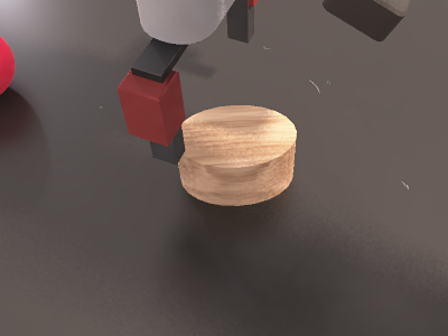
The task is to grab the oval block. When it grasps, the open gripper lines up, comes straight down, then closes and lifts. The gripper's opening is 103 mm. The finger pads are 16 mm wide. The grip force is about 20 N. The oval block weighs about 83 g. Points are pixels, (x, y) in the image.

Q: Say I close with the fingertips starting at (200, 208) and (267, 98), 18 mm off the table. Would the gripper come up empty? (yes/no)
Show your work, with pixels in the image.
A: Way in: clear.
The fingers overlap it by 26 mm from their tips.
Width at the pads: 55 mm
Once gripped, the pads press on it about 5° from head-on.
Weight: about 83 g
Center of mass: (236, 155), 4 mm horizontally from the middle of where it's gripped
The pads can hold that.
Answer: no
